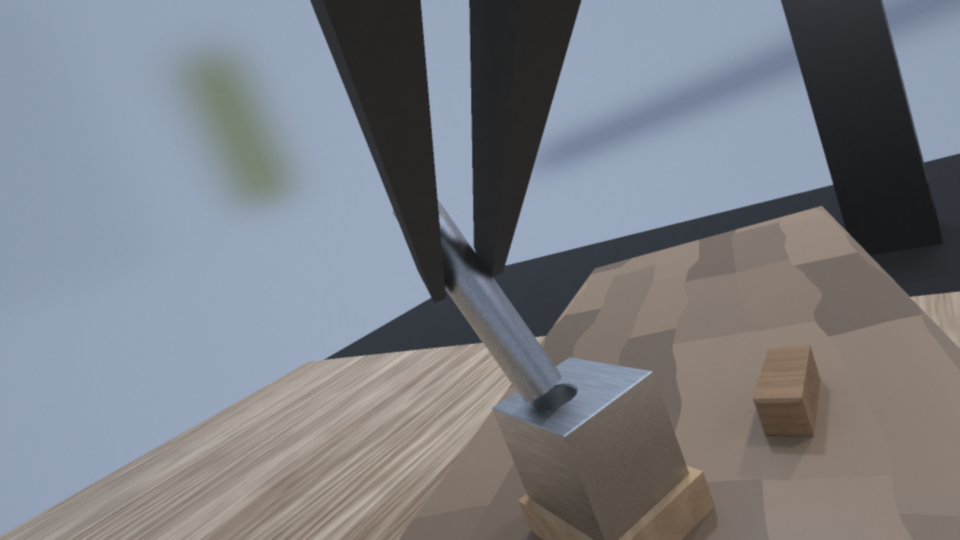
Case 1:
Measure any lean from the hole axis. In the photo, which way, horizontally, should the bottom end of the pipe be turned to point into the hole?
Left
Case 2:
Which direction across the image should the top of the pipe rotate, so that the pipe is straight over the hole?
Right
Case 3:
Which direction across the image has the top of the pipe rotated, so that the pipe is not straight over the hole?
Left
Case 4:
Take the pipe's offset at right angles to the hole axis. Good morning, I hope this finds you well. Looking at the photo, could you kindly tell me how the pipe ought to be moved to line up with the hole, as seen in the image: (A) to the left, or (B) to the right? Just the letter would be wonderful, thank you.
B
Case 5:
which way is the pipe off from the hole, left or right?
left
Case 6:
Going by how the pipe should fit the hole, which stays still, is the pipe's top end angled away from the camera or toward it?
The top end is angled 9 degrees away from the camera.
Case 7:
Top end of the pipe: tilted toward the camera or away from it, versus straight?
Away
